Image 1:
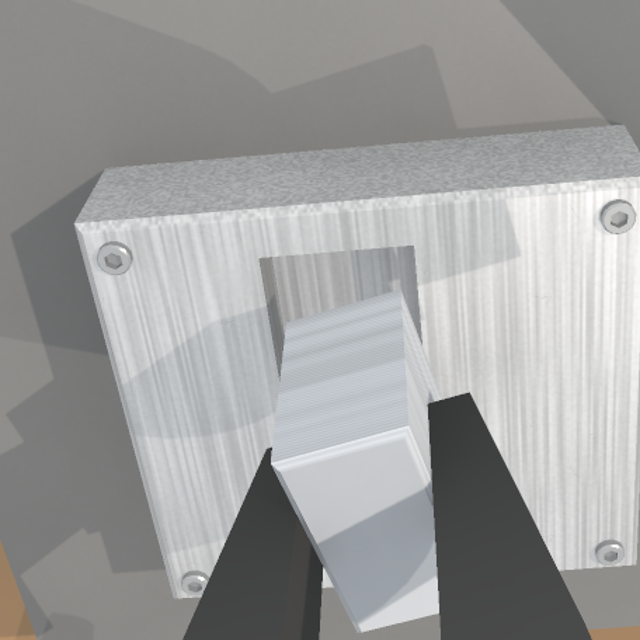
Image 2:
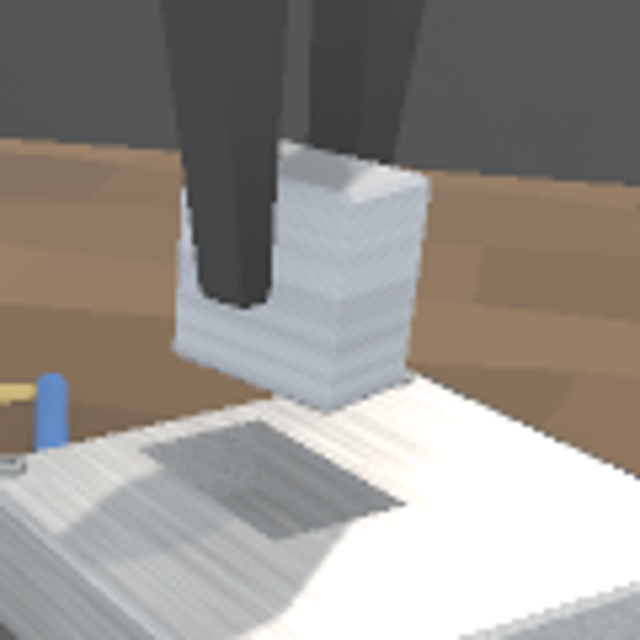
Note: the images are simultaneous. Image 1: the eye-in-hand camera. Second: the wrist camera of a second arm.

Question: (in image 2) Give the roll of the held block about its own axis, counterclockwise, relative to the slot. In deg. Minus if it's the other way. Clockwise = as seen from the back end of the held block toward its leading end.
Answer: 13
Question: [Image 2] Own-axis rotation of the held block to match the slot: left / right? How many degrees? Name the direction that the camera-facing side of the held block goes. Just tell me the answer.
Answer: 13° left
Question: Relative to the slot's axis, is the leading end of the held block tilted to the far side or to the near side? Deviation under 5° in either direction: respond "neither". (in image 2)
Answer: neither
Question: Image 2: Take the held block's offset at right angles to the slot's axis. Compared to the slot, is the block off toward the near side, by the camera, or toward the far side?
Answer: Toward the far side, 6 mm.
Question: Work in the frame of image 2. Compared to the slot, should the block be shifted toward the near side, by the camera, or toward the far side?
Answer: Toward the near side, 6 mm.
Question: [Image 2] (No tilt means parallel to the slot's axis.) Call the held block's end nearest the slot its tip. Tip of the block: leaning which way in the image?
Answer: Left
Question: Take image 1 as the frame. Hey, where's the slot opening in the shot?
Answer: (349, 354)
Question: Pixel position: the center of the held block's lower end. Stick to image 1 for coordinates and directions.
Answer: (378, 385)
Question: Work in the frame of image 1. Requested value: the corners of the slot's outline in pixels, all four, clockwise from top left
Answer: (258, 258), (414, 245), (430, 441), (291, 452)
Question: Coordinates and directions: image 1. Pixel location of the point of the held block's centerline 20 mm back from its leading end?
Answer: (380, 476)
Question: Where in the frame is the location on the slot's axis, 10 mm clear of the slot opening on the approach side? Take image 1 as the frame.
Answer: (347, 390)
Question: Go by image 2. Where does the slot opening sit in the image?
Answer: (266, 475)
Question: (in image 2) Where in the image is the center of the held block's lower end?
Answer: (285, 372)
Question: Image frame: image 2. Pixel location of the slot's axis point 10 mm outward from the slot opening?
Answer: (269, 415)
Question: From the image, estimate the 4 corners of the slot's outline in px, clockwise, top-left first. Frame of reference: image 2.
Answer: (136, 447), (259, 419), (408, 505), (273, 541)
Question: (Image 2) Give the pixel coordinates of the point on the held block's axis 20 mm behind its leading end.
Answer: (297, 245)
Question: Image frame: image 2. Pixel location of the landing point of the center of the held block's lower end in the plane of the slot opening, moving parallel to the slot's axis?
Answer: (279, 460)
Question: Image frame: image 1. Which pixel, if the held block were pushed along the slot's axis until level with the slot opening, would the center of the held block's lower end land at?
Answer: (378, 333)
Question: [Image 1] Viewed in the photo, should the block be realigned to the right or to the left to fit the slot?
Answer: Left
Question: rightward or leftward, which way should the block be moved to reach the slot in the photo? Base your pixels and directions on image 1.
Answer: leftward
